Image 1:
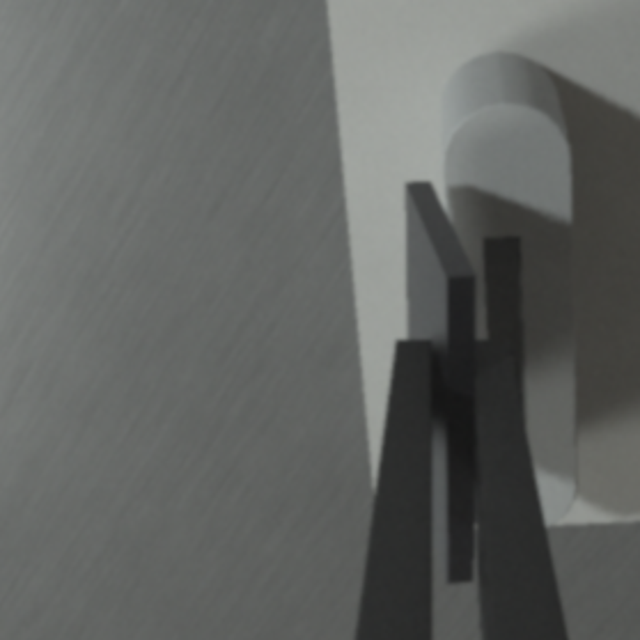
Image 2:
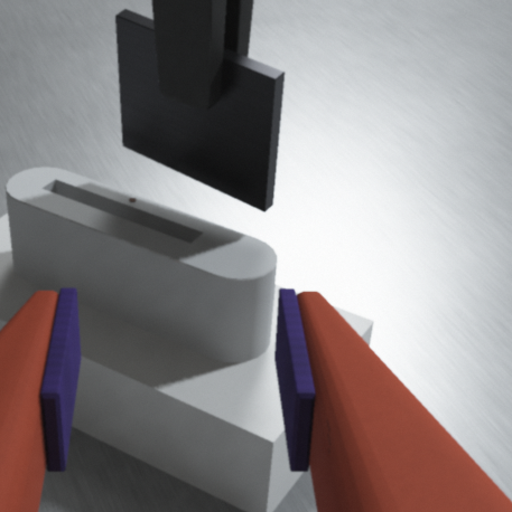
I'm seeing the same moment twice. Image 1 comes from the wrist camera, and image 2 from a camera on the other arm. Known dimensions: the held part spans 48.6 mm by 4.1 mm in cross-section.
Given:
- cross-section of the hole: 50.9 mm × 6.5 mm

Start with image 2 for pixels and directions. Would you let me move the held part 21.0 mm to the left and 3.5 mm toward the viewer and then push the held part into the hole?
Not yet. Swing the held part's rear end 10° away from the viewer, pivoting on its leading end. Turn it 3° anticlockwise, as seen from its rear end. Then make that move, and push it straight in.
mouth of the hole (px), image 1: (506, 366)
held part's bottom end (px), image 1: (418, 319)
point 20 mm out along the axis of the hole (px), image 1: (512, 427)
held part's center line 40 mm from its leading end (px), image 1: (458, 430)
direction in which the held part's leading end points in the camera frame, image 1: [-0.15, -0.36, 0.92]
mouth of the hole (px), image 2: (120, 209)
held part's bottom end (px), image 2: (195, 175)
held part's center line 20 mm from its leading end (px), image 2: (196, 115)
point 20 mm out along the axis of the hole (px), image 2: (118, 145)
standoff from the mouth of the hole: 9.1 mm
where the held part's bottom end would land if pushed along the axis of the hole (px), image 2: (194, 203)
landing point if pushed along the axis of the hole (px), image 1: (419, 294)

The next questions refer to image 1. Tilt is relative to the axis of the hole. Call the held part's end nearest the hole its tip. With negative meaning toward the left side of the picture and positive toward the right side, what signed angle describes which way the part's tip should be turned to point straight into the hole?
+9°

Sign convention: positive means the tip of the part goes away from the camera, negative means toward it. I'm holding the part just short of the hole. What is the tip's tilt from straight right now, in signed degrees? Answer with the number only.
5
